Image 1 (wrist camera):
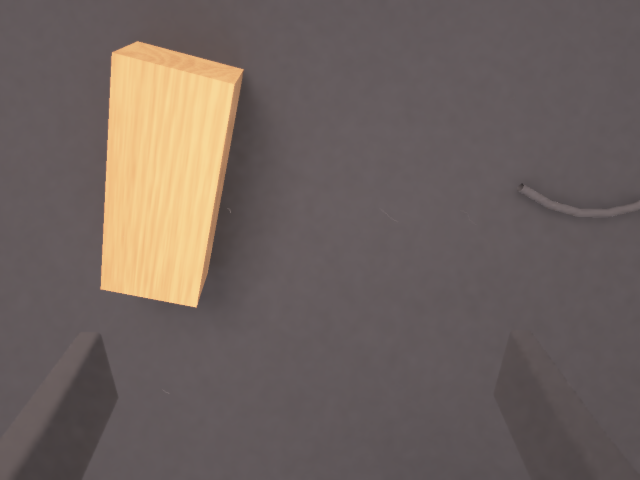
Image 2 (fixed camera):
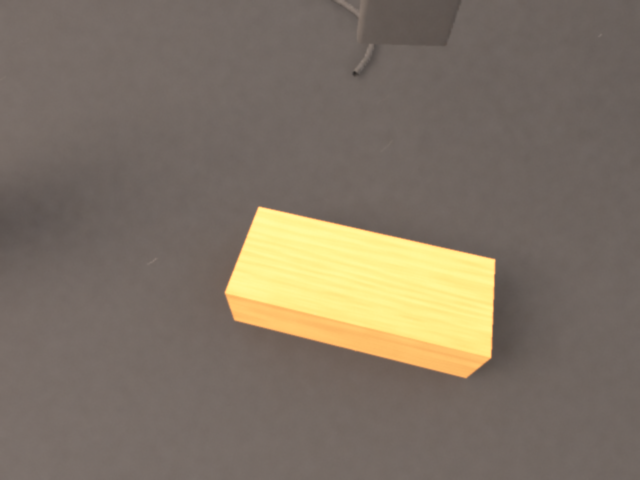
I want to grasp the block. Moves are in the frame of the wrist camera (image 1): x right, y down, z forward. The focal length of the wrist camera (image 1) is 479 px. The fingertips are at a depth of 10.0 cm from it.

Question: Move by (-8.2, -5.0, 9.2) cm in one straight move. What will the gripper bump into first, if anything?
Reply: The block

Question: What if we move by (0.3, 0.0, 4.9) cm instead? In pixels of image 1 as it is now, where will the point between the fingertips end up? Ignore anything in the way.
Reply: (319, 324)

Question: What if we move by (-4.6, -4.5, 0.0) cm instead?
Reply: (89, 150)

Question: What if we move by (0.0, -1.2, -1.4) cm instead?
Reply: (305, 321)
